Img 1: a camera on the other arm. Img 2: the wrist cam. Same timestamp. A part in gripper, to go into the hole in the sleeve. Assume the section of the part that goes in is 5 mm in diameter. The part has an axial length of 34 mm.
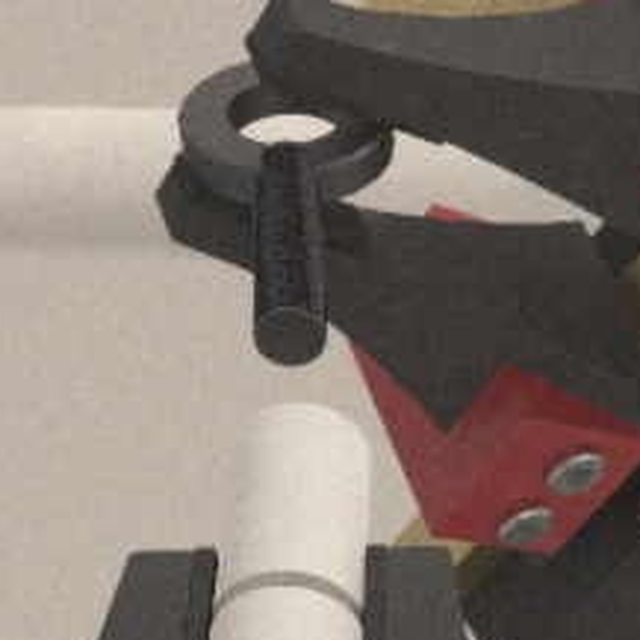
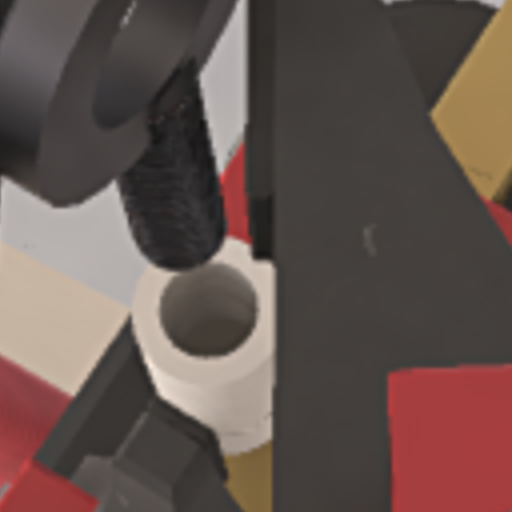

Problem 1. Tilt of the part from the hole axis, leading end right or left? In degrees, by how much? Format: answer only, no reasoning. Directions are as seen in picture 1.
right, 4 degrees
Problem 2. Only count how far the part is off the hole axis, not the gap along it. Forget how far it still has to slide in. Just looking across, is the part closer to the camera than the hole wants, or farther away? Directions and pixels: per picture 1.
closer
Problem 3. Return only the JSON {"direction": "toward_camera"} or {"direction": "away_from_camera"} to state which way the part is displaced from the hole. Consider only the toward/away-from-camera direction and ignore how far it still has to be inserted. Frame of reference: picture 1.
{"direction": "toward_camera"}
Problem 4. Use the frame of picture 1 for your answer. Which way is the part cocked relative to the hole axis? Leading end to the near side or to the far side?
far side
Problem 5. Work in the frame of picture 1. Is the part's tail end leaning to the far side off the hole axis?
no
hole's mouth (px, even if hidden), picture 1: (301, 457)
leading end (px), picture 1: (290, 339)
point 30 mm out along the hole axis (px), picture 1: (320, 205)
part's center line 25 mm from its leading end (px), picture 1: (287, 132)
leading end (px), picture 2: (180, 229)
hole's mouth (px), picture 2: (208, 309)
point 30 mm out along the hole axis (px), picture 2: (169, 148)
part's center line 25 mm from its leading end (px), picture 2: (127, 22)
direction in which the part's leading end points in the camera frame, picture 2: [-0.01, 0.40, 0.92]
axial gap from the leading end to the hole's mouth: 10.2 mm
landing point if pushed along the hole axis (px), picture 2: (193, 277)
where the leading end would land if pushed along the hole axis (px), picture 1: (281, 435)
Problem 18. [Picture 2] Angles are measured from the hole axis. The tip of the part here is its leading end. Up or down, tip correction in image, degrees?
Up 5°
